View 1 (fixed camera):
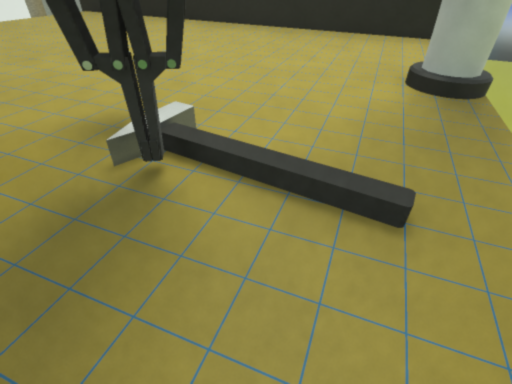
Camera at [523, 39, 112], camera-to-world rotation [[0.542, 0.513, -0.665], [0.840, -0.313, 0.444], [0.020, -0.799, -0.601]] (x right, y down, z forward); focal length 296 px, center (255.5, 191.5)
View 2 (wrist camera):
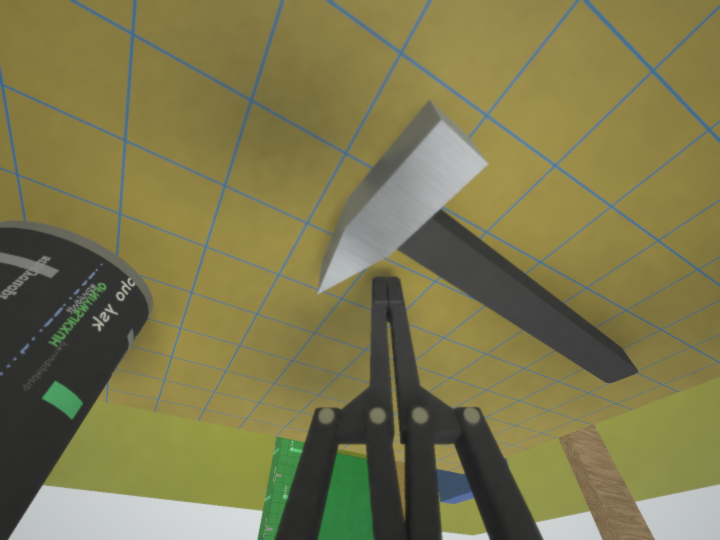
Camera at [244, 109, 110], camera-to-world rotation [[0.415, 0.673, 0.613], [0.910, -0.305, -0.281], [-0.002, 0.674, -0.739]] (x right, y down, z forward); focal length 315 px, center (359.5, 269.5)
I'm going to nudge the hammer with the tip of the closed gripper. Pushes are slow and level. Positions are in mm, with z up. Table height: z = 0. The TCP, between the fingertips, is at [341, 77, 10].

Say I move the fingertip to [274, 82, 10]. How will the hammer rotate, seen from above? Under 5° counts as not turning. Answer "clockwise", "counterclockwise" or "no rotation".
clockwise

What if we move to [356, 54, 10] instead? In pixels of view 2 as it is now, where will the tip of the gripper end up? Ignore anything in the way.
[352, 319]

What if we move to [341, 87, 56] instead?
[419, 378]

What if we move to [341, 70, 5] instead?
[371, 283]
